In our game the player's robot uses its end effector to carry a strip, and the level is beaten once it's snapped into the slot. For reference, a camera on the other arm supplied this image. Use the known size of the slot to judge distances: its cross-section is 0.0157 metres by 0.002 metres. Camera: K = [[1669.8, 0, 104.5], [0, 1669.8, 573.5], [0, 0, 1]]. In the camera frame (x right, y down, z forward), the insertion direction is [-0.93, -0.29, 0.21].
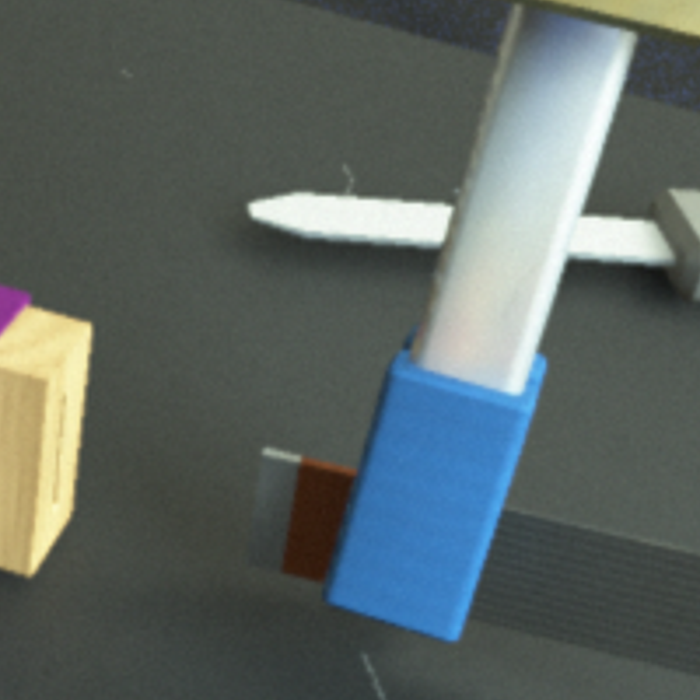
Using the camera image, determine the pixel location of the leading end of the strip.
(255, 507)
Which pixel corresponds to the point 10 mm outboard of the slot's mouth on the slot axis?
(144, 478)
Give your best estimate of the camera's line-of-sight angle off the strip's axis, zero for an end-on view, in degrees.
83°
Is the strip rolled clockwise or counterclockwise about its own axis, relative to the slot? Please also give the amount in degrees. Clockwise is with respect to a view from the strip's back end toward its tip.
0°
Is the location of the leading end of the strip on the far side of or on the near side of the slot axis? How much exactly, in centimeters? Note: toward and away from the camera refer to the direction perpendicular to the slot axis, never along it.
Far side, 0.01 cm
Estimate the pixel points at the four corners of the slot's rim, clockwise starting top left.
(69, 389), (57, 504), (51, 514), (62, 398)
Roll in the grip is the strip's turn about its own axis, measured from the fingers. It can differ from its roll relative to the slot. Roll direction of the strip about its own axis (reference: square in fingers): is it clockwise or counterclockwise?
Counterclockwise
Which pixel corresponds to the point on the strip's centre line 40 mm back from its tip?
(628, 597)
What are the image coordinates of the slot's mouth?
(60, 453)
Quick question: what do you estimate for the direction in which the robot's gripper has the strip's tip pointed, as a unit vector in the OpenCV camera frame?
[-0.95, -0.24, 0.20]
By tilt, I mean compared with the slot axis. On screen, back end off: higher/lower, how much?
Higher, 3°
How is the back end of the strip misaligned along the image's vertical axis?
Tilted up
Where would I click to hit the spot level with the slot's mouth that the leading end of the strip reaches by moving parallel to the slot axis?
(61, 449)
